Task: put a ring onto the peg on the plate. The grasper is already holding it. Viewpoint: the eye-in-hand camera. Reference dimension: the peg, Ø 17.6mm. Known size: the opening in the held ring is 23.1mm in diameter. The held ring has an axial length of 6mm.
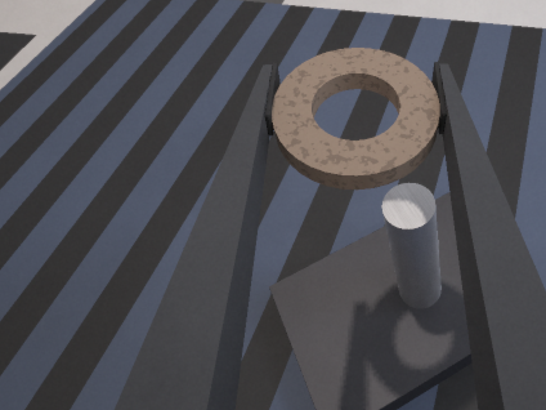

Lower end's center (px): (356, 120)
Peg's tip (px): (408, 205)
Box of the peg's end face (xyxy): [382, 182, 435, 228]
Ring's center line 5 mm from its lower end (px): (356, 108)
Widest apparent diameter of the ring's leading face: 162 px
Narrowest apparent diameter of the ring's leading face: 126 px
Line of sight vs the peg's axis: 32 degrees
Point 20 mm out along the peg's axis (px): (403, 168)
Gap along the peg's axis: 44.1 mm
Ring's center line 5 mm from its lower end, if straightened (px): (353, 108)
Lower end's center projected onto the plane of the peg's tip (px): (376, 209)
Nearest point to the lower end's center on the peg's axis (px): (396, 115)
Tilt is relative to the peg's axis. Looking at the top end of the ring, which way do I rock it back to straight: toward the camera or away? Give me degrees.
Away from the camera, 3°
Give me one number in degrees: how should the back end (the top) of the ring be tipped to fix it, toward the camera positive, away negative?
-3°
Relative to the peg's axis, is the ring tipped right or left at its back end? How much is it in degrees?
Right, 7 degrees
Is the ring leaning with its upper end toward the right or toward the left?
Its upper end is leaning toward the right.
